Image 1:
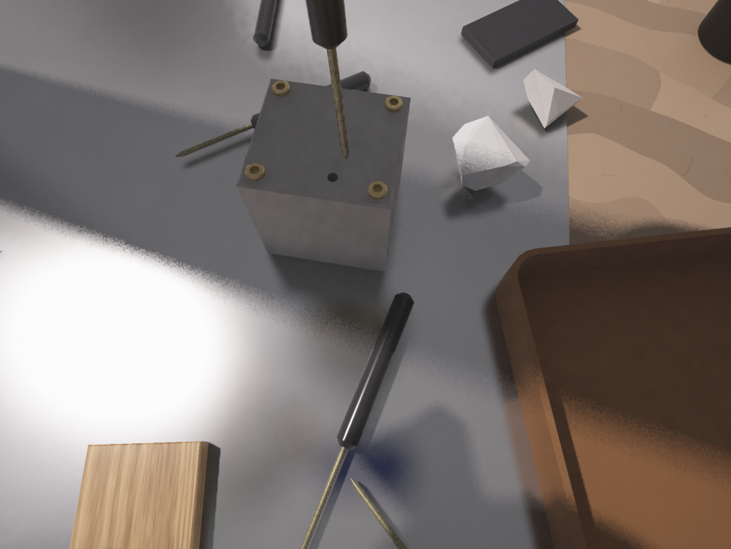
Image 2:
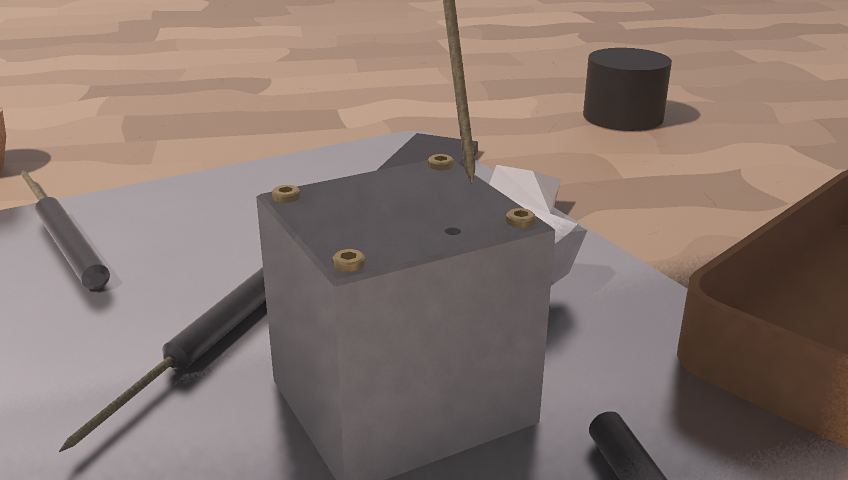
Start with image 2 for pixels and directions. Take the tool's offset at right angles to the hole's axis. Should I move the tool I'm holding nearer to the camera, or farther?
I should move it nearer.
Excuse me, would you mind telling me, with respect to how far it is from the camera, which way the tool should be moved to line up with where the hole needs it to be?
Nearer the camera
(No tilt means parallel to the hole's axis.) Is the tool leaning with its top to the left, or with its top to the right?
Top to the left
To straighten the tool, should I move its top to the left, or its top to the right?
Top to the right
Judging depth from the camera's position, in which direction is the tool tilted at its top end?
Away from the camera's position
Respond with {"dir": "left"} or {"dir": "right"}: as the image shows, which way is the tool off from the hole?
{"dir": "right"}
